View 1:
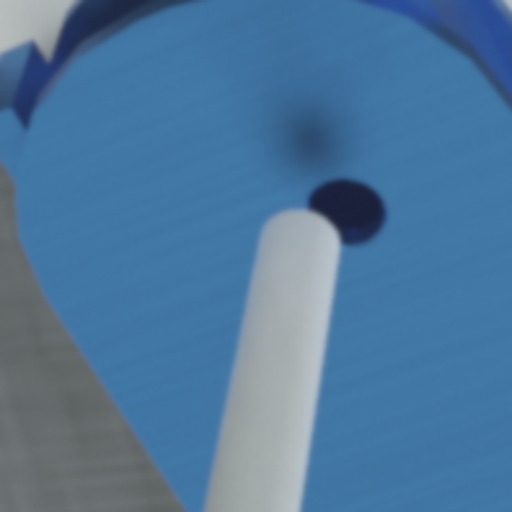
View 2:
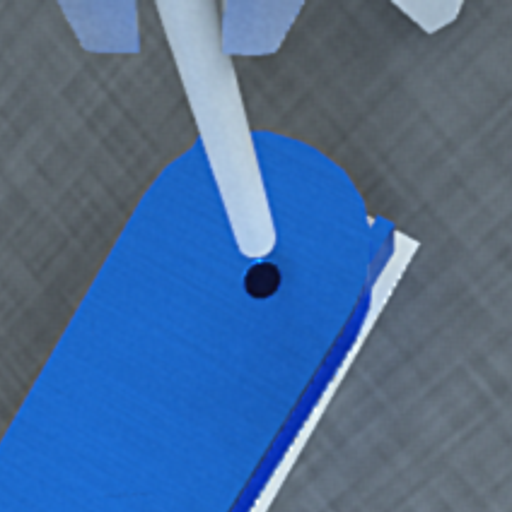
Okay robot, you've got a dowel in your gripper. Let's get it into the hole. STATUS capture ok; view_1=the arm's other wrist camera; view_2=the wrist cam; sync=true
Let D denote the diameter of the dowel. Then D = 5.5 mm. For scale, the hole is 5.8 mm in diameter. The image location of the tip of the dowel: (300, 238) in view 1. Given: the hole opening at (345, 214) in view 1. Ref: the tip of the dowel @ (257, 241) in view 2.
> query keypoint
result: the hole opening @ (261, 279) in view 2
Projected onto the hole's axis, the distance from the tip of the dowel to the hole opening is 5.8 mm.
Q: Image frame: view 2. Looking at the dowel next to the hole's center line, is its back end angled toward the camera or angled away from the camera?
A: away
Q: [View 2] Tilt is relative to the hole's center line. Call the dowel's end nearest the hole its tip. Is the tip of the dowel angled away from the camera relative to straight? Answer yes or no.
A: no
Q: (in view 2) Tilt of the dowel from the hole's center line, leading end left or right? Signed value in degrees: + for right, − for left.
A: -1
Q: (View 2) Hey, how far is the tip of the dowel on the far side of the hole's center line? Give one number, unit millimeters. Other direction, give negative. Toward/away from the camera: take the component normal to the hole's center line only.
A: +3
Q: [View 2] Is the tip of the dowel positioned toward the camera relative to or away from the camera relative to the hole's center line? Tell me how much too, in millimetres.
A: away, 3 mm
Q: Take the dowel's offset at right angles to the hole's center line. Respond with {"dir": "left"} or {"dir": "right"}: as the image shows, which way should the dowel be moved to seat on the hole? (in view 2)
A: {"dir": "left"}
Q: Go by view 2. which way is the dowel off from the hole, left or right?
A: right
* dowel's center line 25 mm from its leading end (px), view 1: (259, 465)
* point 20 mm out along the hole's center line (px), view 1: (327, 389)
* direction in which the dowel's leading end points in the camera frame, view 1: [0.14, -0.43, 0.89]
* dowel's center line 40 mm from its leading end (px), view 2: (204, 62)
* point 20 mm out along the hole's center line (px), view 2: (240, 219)
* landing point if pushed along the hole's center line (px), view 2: (262, 257)
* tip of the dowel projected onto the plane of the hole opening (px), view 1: (306, 191)
